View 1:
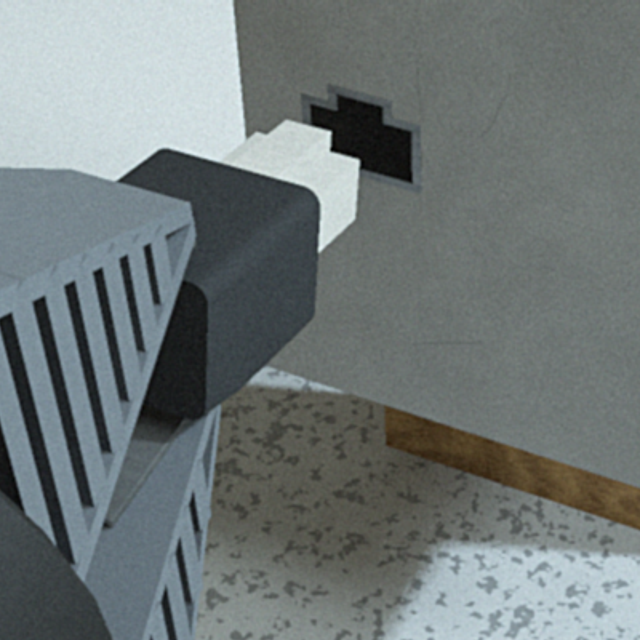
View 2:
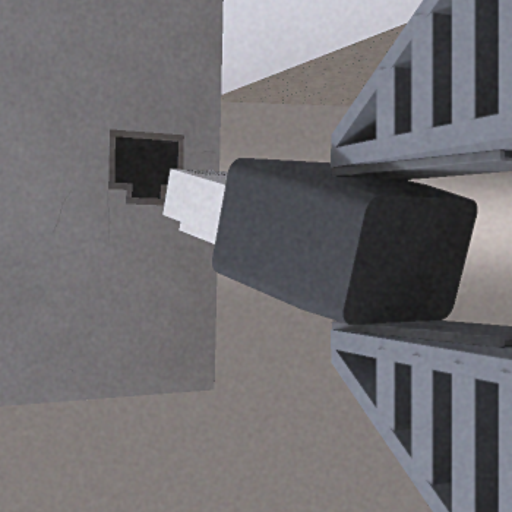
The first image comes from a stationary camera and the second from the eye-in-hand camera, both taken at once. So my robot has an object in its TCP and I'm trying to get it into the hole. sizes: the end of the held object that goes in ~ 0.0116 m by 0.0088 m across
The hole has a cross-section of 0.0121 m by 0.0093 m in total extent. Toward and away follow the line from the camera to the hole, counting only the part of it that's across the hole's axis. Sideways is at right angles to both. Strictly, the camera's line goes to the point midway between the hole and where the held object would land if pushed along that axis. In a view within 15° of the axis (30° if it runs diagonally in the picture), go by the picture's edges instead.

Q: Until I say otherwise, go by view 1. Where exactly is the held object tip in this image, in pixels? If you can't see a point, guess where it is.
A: (306, 174)
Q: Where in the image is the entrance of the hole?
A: (361, 143)
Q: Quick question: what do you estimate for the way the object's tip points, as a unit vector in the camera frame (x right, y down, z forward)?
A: [0.44, -0.50, 0.75]
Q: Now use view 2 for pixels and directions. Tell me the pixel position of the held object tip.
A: (198, 192)
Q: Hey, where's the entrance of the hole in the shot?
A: (146, 161)
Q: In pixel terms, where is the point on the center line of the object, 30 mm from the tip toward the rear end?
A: (366, 246)
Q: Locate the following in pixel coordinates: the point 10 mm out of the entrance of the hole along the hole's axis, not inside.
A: (188, 157)
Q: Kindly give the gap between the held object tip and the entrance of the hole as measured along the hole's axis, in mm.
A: 12.8 mm
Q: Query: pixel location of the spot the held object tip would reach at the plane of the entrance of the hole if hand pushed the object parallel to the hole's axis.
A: (144, 195)
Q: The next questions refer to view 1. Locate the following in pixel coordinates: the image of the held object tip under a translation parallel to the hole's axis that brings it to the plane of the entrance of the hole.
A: (362, 103)
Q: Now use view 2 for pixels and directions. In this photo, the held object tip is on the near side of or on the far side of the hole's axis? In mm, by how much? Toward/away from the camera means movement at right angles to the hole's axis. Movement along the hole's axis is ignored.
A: Near side, 0.9 mm
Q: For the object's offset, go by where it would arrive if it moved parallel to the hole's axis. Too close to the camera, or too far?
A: Too close.
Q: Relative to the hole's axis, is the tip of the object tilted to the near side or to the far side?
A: Far side
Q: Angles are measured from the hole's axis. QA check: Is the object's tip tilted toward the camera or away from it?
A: The tip is tilted 2° away from the camera.
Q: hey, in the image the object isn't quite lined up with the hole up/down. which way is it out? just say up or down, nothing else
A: down
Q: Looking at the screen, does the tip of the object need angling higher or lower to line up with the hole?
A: Lower
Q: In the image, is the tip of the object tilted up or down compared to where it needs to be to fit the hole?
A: up
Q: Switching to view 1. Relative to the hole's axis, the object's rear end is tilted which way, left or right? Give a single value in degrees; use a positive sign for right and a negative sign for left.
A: -7
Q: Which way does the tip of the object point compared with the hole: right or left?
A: Right
